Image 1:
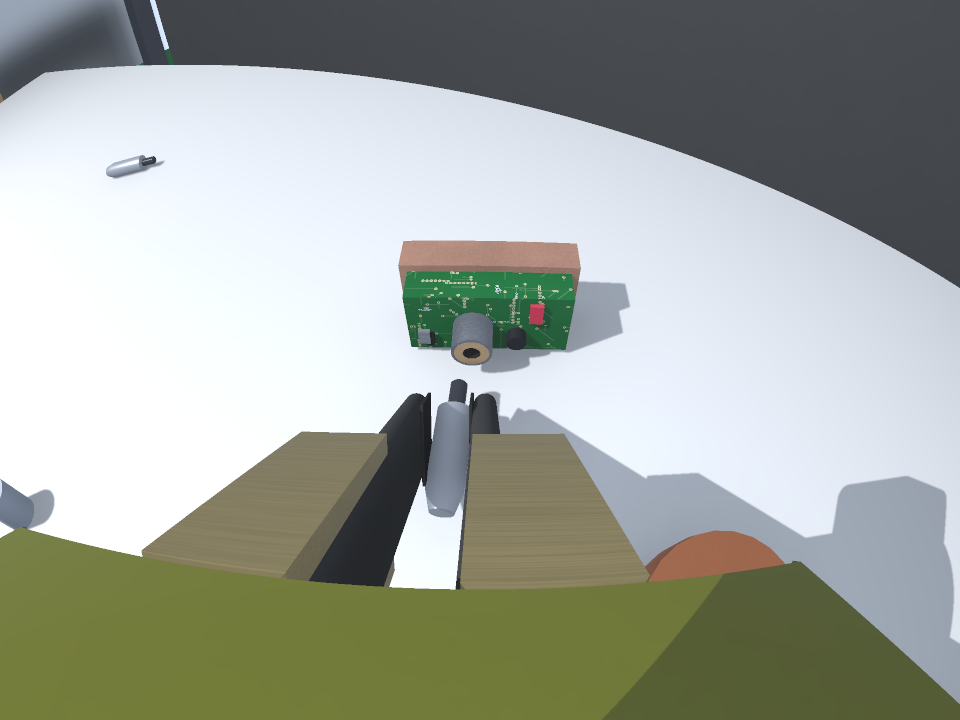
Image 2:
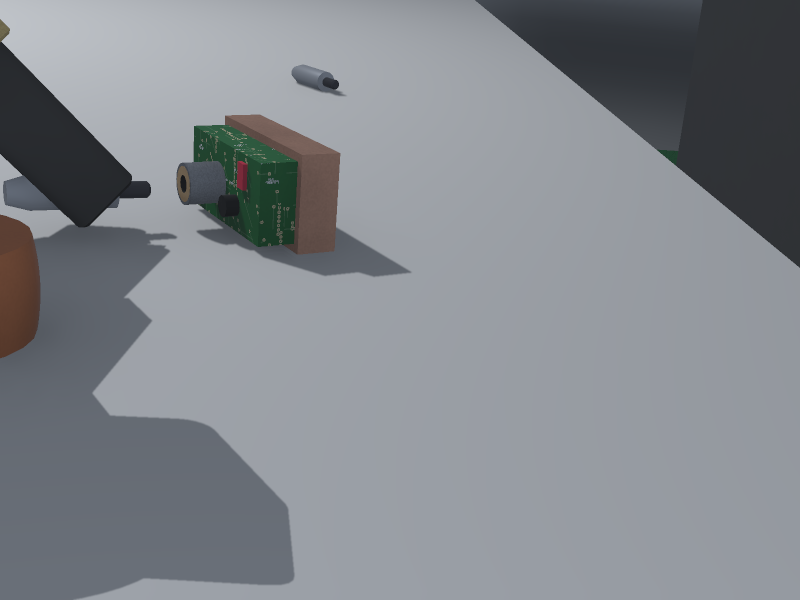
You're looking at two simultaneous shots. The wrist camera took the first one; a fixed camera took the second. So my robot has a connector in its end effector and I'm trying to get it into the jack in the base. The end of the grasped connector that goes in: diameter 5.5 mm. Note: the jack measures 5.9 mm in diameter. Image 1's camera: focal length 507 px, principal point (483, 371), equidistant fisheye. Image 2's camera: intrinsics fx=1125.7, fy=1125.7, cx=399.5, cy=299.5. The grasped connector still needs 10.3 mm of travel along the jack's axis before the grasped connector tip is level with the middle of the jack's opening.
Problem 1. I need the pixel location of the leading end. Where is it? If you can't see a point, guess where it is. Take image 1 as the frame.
(459, 382)
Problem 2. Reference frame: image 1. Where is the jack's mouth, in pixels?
(471, 353)
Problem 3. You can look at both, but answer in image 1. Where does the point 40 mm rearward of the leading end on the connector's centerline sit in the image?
(443, 497)
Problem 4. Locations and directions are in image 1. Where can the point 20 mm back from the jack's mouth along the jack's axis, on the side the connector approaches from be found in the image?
(469, 404)
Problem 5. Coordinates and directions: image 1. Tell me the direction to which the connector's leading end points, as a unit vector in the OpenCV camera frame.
[0.09, -0.80, 0.59]
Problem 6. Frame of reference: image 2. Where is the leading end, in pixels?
(149, 189)
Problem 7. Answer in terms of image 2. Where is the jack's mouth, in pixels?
(183, 183)
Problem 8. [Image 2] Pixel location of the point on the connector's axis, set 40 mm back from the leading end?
(21, 192)
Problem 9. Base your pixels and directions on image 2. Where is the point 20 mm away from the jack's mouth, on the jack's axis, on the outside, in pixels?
(123, 187)
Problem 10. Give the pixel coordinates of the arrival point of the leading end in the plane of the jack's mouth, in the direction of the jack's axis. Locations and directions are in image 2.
(179, 187)
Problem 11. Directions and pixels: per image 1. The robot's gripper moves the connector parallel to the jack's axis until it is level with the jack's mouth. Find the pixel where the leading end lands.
(461, 357)
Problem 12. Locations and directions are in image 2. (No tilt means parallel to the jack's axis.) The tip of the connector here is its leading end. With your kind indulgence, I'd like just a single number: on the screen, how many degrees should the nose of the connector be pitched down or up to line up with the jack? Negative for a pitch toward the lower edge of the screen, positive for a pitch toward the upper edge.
+2°
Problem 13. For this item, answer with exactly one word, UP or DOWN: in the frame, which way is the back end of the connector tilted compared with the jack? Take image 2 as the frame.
UP
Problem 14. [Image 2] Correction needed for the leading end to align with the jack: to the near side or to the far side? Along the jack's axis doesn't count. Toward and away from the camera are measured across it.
Near side
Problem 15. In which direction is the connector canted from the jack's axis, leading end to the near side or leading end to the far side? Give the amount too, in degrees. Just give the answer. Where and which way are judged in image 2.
Near side, 3 degrees
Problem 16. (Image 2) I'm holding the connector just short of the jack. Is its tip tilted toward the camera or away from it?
Toward the camera.
